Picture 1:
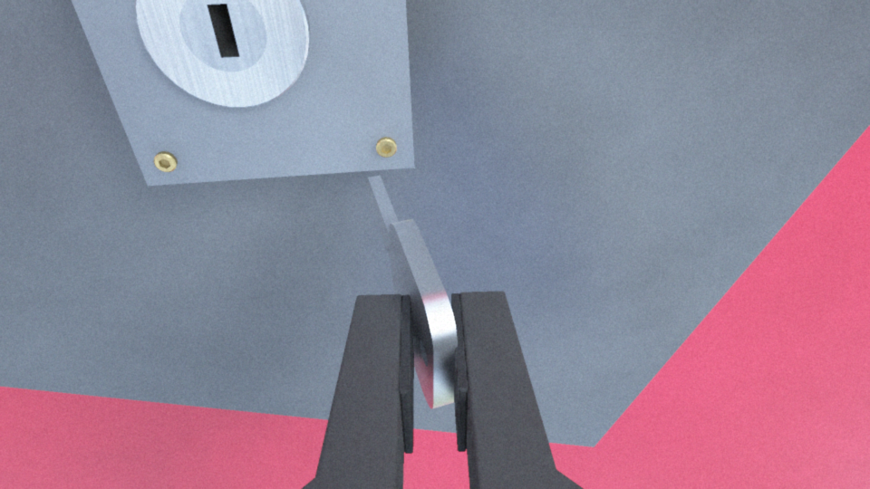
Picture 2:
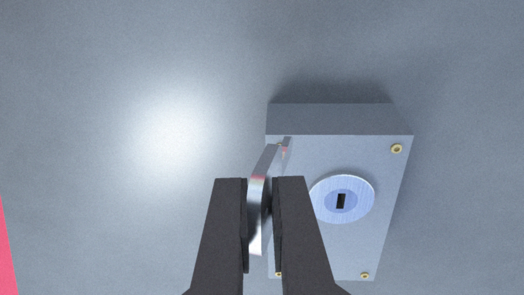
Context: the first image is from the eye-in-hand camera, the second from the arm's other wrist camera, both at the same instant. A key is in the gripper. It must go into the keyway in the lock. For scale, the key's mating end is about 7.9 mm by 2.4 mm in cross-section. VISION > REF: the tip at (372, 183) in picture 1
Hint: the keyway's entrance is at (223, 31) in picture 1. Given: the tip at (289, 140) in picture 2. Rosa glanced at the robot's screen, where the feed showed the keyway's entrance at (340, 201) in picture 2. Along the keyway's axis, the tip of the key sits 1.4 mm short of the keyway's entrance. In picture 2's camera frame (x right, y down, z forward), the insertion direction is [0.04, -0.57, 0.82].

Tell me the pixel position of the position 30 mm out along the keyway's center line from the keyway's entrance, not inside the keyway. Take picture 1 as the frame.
(175, 107)
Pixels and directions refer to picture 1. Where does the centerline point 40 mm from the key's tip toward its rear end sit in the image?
(429, 338)
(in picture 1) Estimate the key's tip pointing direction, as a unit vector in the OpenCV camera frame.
[-0.30, -0.67, 0.68]
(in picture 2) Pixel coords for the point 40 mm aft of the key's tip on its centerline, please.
(261, 209)
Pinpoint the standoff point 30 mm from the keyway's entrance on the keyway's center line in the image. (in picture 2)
(354, 263)
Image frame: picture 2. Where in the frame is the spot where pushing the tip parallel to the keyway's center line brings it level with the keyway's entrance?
(289, 138)
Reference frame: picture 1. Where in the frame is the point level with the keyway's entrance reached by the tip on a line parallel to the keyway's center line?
(372, 179)
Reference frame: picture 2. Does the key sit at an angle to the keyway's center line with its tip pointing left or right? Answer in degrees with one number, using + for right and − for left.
11
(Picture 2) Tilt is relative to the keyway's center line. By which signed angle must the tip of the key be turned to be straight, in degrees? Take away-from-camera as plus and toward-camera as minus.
-8°
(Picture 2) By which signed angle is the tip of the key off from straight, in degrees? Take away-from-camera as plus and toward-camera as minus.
+8°
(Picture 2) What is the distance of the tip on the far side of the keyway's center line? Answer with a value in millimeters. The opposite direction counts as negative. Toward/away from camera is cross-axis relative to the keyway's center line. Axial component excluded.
-34.3
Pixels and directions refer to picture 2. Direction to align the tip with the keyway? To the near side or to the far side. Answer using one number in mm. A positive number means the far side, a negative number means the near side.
34.3
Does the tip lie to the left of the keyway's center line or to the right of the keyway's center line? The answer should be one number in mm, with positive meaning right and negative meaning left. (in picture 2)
-16.0
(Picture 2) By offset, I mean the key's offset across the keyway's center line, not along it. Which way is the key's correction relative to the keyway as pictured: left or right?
Right
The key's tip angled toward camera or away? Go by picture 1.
toward
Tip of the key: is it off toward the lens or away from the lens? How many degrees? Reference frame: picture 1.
Toward the lens, 2°
